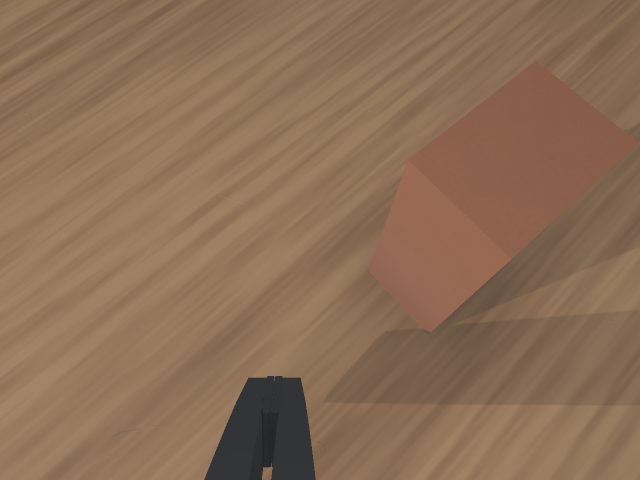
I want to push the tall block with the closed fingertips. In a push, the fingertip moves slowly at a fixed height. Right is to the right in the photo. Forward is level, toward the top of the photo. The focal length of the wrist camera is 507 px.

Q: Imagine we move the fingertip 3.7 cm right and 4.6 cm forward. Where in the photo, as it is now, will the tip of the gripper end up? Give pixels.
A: [389, 260]

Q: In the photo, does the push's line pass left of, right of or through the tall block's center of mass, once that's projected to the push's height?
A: Left of it

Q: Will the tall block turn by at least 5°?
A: Yes

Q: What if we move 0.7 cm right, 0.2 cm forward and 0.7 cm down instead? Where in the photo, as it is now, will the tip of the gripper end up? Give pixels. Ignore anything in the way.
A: [298, 395]

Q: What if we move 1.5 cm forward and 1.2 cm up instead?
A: [274, 344]
